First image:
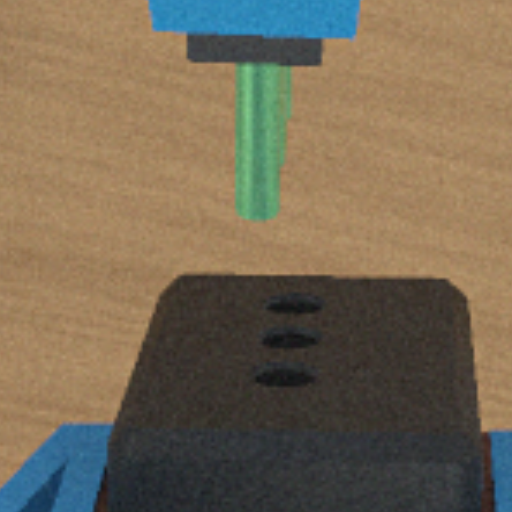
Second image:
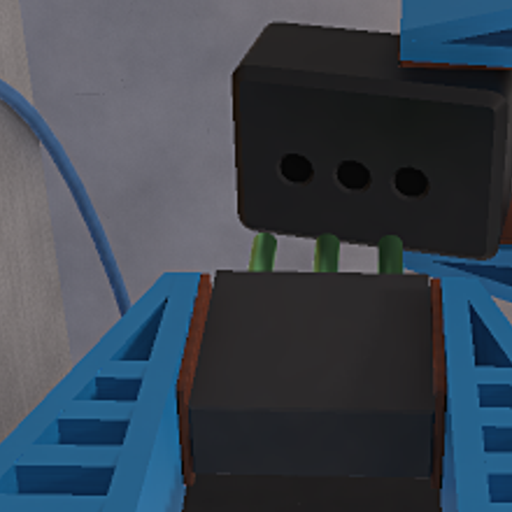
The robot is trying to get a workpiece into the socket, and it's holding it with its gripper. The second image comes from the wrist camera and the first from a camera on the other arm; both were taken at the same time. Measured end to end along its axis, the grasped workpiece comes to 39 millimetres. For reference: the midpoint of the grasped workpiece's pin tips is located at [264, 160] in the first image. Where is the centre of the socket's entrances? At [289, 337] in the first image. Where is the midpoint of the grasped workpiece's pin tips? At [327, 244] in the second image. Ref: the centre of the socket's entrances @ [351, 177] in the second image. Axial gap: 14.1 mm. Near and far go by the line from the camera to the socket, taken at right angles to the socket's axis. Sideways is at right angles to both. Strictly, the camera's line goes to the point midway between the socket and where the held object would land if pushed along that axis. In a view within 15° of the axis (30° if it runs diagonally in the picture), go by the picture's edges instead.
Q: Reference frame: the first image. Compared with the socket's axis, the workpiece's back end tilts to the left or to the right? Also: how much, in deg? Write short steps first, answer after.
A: Tip at [264, 160]
10 mm back along its center line: [265, 36]
If it were straight, that would be at [264, 28]
The difference has a component of 1.5 px to the right
At about 13.64 px/mm, that's 1.5 / 13.64 = 0.1 mm
Its back end leans asin(0.1 / 10) = 1° that way, so its tip points to the left
=> 1° right
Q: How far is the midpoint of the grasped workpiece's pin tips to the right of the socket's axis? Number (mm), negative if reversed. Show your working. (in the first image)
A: Tip at [264, 160], socket at [289, 337]
Gap along the axis ≈ 14.1 mm
Pushed straight in, it lands at [265, 337]
Its miss has a component of 23.7 px to the left
Scale that way ≈ 12.85 px/mm
Offset = 23.7 / 12.85 = 1.8 mm
=> -1.8
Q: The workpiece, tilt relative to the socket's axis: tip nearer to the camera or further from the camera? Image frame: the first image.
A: further
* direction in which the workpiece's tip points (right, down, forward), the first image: [-0.04, 0.85, 0.52]
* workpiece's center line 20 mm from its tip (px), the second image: [320, 335]
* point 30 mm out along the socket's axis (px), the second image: [293, 303]
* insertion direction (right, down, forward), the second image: [0.21, -0.51, 0.83]
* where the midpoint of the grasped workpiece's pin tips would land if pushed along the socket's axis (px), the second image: [352, 189]
